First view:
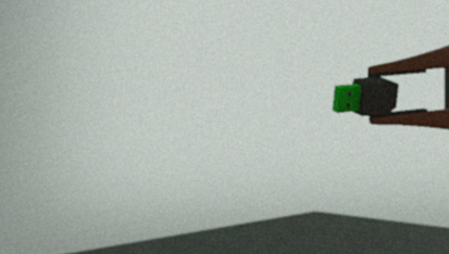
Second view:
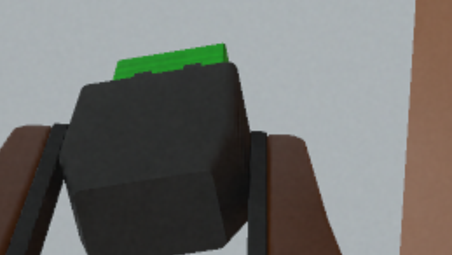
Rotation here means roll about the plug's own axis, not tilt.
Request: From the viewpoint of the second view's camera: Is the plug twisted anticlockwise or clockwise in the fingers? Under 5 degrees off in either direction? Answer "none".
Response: anticlockwise

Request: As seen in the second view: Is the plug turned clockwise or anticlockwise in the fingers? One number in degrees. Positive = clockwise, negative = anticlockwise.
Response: -13

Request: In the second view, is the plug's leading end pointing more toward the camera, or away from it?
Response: away
